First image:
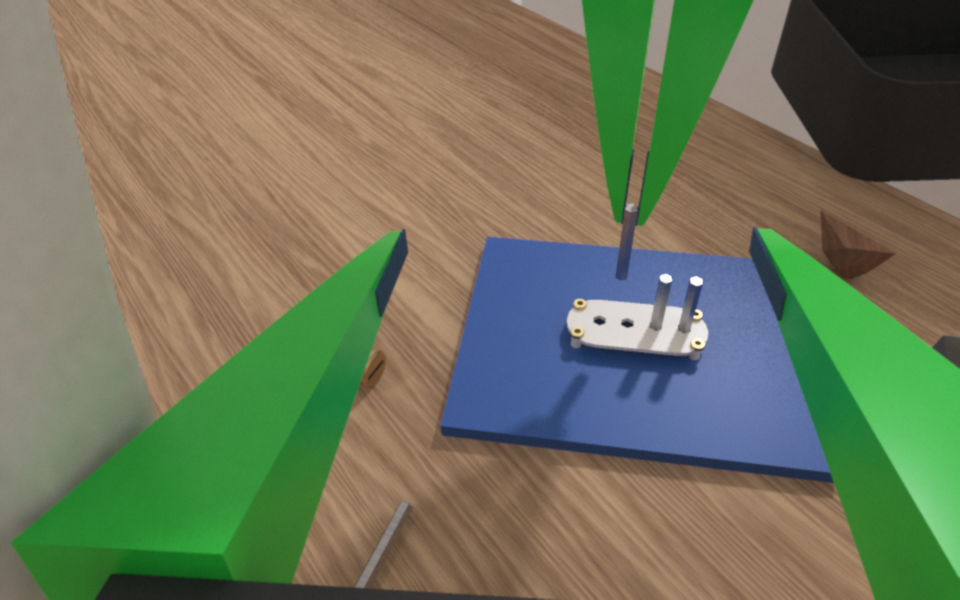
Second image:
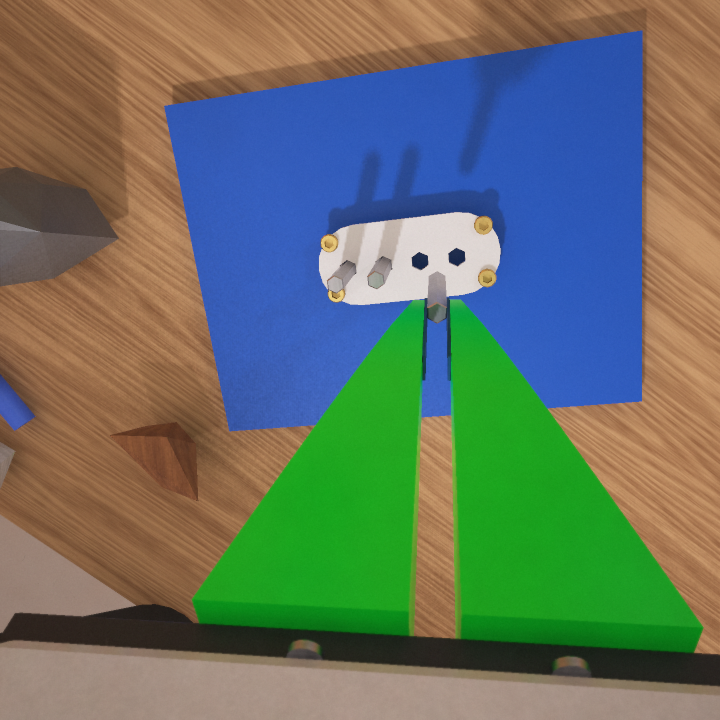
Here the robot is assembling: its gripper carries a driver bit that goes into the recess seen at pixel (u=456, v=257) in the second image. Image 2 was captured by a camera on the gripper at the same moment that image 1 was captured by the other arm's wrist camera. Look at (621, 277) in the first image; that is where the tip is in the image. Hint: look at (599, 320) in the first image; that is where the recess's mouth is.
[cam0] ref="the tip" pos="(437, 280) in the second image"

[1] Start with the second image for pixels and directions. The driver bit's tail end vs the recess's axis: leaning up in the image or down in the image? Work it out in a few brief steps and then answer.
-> Tip at (437, 280)
30 mm back along its center line: (437, 304)
If it were straight, that would be at (436, 298)
The difference has a component of 5.5 px down in the image
At about 3.45 px/mm, that's 5.5 / 3.45 = 1.6 mm
Its tail end leans asin(1.6 / 30) = 3° that way, so its tip points up in the image
=> down

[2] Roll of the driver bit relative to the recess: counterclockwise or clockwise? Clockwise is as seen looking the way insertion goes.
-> clockwise

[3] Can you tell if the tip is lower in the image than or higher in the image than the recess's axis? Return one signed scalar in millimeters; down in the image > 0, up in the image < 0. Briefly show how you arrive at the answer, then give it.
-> Tip at (437, 280), recess at (456, 257)
Gap along the axis ≈ 27.4 mm
Pushed straight in, it lands at (437, 267)
Its miss has a component of 10.3 px down in the image
Scale that way ≈ 2.72 px/mm
Offset = 10.3 / 2.72 = 3.8 mm
=> 3.8

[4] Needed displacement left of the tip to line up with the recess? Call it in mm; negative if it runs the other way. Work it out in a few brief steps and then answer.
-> Tip at (437, 280), recess at (456, 257)
Gap along the axis ≈ 27.4 mm
Pushed straight in, it lands at (437, 267)
Its miss has a component of 19.2 px left
Scale that way ≈ 2.74 px/mm
Offset = 19.2 / 2.74 = 7.0 mm
=> -7.0

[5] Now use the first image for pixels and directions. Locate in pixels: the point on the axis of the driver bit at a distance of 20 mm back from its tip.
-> (626, 242)

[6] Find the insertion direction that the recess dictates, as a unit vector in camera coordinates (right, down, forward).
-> [0.03, 0.70, 0.71]

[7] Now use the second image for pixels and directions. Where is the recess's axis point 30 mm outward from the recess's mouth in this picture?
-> (459, 270)

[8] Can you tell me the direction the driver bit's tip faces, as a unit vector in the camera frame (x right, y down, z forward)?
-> [0.12, -0.35, 0.93]

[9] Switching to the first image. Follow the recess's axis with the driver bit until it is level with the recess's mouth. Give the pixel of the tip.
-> (615, 317)
